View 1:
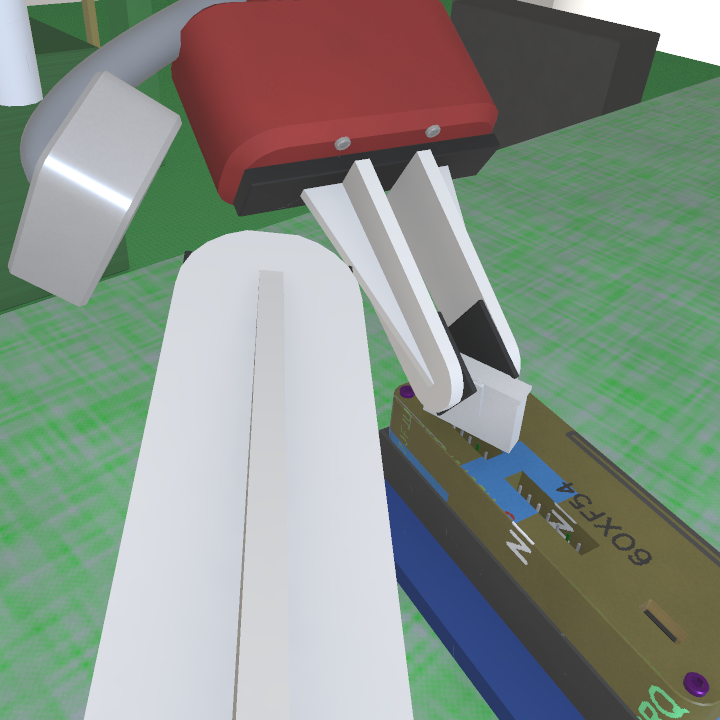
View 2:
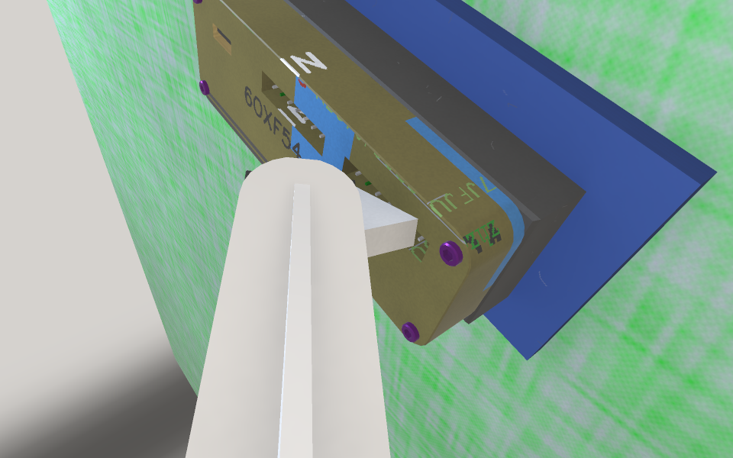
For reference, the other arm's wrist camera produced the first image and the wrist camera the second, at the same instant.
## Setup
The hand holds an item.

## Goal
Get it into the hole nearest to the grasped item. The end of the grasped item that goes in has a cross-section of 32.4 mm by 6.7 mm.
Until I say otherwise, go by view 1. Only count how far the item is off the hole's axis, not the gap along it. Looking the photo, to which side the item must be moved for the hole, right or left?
Left
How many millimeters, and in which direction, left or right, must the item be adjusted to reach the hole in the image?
2.0 mm, left
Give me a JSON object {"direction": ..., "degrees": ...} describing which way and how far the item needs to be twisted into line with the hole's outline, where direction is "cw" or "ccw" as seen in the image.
{"direction": "cw", "degrees": 23}
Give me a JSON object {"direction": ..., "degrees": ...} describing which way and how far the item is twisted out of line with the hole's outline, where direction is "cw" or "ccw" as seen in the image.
{"direction": "ccw", "degrees": 23}
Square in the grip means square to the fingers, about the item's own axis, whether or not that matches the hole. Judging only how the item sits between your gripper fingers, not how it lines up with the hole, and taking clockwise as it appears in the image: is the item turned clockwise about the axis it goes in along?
No
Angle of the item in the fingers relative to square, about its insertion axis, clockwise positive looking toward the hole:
-24°
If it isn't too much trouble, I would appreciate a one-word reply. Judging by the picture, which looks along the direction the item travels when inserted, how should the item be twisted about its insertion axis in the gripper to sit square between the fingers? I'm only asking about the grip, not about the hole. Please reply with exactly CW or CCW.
CW
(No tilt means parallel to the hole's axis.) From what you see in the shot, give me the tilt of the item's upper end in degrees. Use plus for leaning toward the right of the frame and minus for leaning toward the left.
-3°
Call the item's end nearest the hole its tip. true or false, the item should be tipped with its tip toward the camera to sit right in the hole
true
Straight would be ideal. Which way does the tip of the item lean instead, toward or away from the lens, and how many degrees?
Away from the lens, 13°
